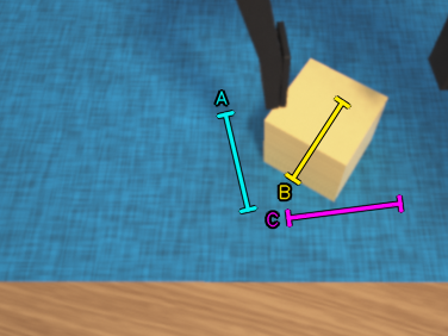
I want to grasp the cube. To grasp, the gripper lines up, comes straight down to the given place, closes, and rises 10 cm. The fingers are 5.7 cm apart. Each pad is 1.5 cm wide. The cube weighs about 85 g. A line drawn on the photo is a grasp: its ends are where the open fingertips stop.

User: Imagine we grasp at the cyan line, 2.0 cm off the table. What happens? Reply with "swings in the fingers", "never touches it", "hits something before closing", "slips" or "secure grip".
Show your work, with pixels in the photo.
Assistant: Open fingertips: (225, 114) and (248, 209)
Way in: clear.
Between the pads: nothing. They close 0.9 cm to the side of it.
Answer: never touches it
